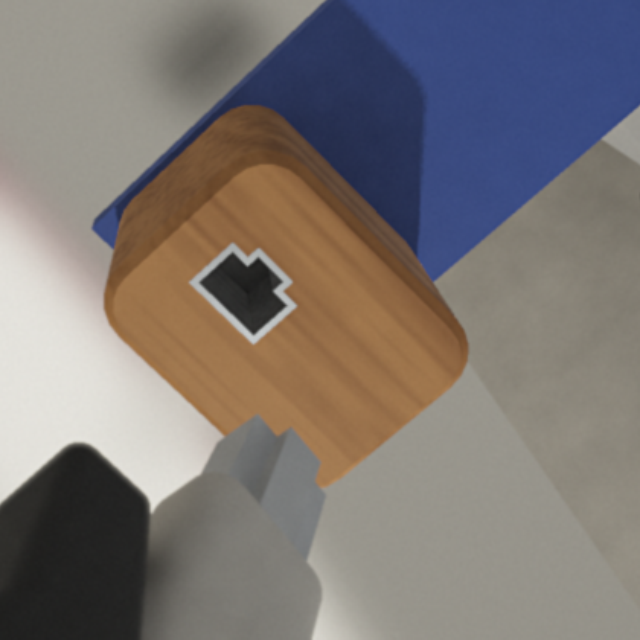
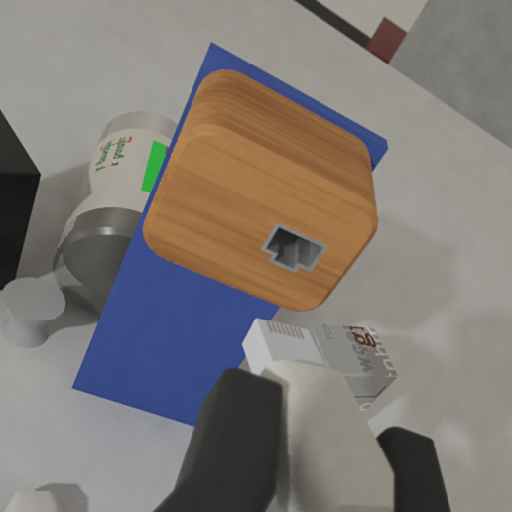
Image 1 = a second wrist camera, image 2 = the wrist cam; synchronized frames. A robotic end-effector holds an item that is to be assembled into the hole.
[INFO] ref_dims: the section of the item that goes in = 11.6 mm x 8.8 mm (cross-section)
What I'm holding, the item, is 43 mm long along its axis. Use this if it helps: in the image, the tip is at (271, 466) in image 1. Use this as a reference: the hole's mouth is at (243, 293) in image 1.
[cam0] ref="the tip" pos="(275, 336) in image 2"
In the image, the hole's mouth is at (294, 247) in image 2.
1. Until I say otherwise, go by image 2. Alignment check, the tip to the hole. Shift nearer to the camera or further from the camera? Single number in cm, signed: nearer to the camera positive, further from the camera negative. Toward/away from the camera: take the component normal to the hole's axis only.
-0.41
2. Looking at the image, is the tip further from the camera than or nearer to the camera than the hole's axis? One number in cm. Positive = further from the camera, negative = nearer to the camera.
-0.41
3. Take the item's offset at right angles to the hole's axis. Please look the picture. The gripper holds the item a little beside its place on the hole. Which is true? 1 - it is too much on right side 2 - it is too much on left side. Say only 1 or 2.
2
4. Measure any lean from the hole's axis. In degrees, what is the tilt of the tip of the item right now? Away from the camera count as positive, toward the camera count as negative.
+5.8°
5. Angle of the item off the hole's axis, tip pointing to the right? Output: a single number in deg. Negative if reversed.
-17.6
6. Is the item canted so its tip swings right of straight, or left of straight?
Left
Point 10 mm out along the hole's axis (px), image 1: (247, 324)
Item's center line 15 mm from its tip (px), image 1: (236, 552)
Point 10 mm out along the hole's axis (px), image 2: (292, 273)
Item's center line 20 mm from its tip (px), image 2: (304, 408)
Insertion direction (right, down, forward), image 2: [0.00, -0.69, 0.72]
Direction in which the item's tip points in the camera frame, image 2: [-0.31, -0.61, 0.73]
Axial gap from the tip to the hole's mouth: 3.56 cm
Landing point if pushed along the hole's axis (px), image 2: (283, 233)
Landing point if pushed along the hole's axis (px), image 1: (250, 323)
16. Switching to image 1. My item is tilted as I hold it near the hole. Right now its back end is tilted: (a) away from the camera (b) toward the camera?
b
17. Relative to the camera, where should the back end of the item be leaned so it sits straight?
Away from the camera
